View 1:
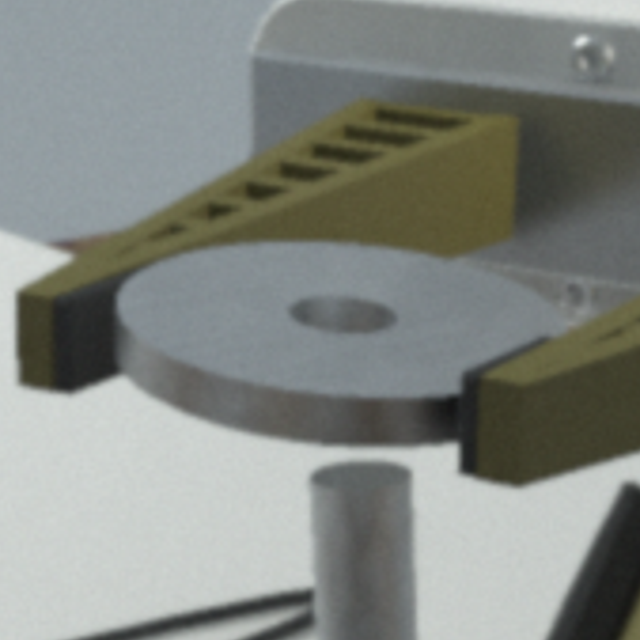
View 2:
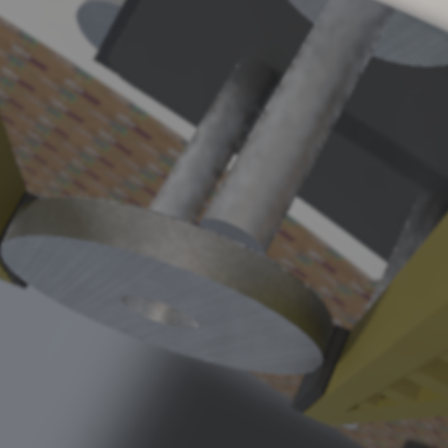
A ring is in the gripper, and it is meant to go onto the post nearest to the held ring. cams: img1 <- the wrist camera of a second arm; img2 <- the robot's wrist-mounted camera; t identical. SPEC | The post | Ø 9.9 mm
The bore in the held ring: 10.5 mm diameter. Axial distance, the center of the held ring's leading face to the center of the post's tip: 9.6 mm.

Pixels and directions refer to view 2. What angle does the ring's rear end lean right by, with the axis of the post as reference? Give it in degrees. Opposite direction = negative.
+9
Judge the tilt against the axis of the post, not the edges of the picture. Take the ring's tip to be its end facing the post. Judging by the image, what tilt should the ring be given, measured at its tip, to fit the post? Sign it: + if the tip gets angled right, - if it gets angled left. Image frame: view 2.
9°
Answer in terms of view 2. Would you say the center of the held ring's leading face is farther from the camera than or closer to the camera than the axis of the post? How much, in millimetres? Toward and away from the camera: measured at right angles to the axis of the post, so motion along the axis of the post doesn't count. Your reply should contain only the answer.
2.6 mm closer
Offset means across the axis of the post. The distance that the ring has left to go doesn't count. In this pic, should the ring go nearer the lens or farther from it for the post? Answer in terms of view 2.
Farther
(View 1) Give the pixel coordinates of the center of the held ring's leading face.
(338, 364)
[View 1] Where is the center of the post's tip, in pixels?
(360, 474)
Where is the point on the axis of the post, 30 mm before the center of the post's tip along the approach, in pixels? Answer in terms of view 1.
(348, 158)
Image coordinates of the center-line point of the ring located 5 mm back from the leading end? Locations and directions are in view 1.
(343, 314)
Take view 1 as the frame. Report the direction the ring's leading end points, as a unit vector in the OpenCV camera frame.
[-0.06, 0.87, 0.50]
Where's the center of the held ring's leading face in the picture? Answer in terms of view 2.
(172, 277)
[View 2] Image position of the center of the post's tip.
(232, 239)
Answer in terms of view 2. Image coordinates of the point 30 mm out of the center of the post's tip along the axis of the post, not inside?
(124, 433)
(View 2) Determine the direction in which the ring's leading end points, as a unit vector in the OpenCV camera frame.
[0.33, -0.93, 0.13]
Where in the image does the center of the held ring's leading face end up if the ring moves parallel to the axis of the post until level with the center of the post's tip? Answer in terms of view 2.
(206, 217)
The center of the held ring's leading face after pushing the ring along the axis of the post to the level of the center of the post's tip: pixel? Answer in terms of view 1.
(342, 461)
